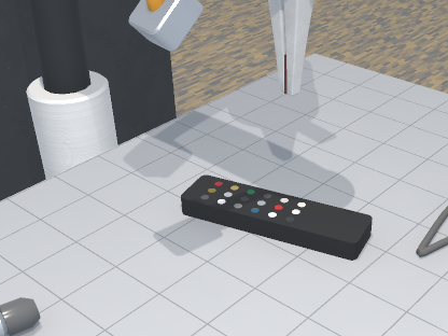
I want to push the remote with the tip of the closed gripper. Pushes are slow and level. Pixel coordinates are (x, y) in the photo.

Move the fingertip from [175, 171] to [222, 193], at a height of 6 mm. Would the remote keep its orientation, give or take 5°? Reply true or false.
true

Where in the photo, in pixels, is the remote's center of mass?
[274, 214]

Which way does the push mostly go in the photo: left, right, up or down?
right
